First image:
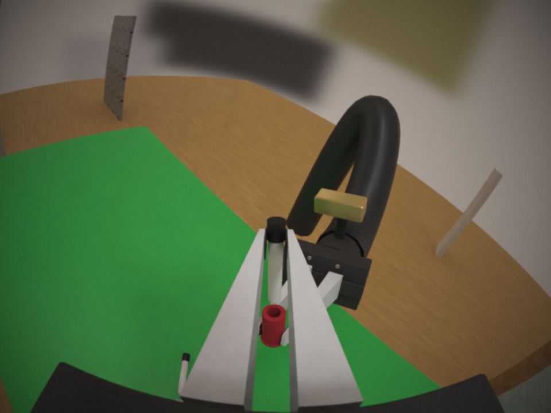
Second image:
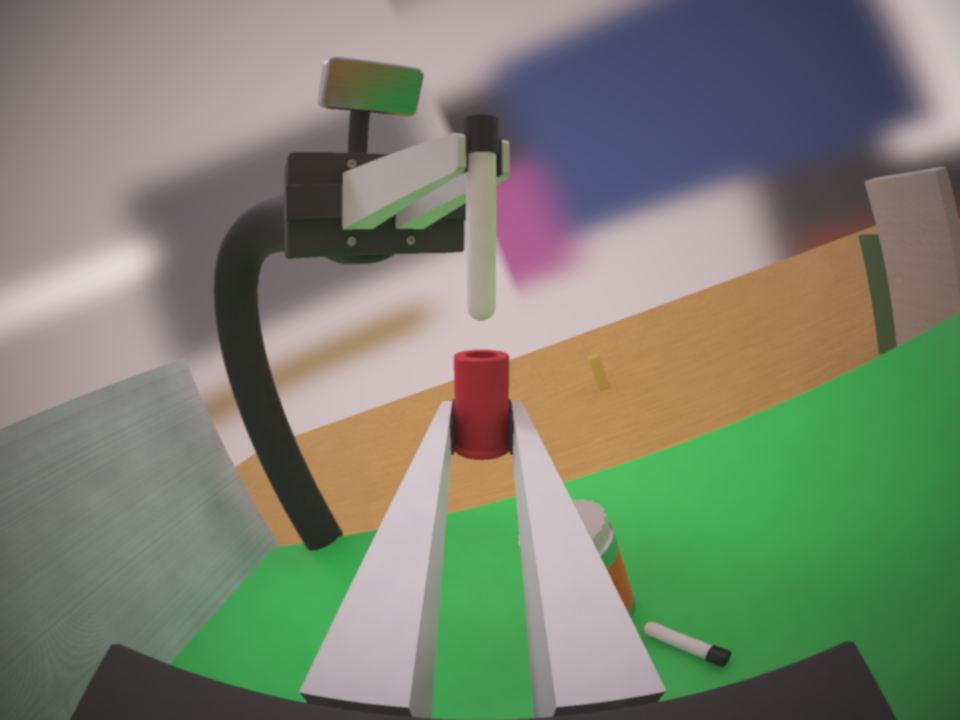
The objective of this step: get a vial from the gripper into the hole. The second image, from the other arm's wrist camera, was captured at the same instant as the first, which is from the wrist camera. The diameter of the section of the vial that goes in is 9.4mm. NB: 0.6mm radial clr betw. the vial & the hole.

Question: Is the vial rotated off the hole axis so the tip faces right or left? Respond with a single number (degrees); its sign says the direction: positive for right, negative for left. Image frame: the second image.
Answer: 0

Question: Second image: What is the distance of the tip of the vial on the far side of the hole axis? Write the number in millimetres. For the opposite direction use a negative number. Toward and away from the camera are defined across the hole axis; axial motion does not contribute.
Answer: 0.0
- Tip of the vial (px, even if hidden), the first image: (274, 301)
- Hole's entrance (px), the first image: (274, 312)
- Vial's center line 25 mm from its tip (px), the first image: (275, 275)
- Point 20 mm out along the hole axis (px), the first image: (274, 293)
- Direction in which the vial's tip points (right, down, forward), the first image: [-0.02, 0.92, 0.39]
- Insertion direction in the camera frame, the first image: [-0.02, 0.92, 0.39]
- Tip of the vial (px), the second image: (481, 320)
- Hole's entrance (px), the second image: (481, 354)
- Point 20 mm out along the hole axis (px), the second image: (481, 293)
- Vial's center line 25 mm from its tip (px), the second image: (481, 242)
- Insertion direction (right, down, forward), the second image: [0.00, 0.98, 0.22]
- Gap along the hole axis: 11.2 mm
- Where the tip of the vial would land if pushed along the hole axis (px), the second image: (481, 354)
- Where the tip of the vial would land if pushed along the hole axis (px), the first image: (274, 312)
